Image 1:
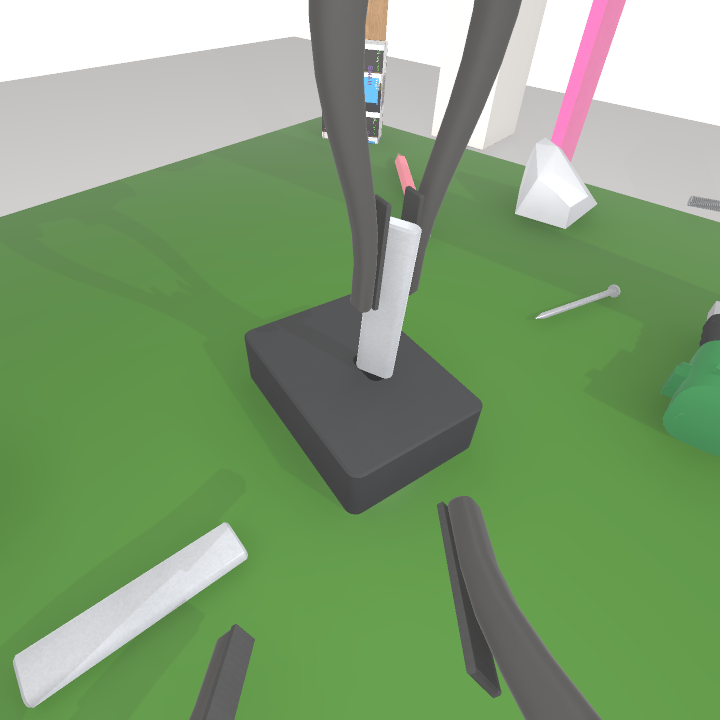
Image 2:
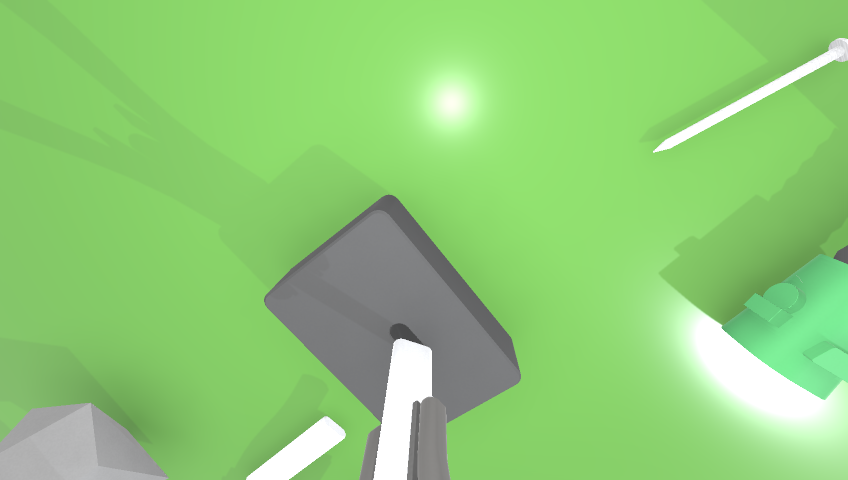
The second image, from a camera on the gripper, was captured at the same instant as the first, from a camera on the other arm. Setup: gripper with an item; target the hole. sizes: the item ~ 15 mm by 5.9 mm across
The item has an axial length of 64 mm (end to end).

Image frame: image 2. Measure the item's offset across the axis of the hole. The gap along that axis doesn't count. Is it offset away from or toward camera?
Away

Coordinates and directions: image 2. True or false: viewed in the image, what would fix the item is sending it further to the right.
False

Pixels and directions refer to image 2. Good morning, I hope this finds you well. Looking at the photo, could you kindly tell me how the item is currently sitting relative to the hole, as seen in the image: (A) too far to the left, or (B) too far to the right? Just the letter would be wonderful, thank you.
B

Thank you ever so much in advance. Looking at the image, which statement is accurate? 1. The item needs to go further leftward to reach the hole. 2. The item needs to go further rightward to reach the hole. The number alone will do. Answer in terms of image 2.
1

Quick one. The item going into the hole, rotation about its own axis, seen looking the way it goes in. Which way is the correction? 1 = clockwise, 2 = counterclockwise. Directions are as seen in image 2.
1

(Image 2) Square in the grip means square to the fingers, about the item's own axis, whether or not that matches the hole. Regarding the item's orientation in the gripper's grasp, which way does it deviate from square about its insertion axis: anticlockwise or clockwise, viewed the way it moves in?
Anticlockwise

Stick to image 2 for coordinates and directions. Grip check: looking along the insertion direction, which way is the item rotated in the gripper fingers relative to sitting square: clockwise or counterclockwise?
Counterclockwise

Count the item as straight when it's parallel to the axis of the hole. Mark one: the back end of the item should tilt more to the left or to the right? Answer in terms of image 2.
left

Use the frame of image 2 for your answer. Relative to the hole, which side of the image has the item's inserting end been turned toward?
Left
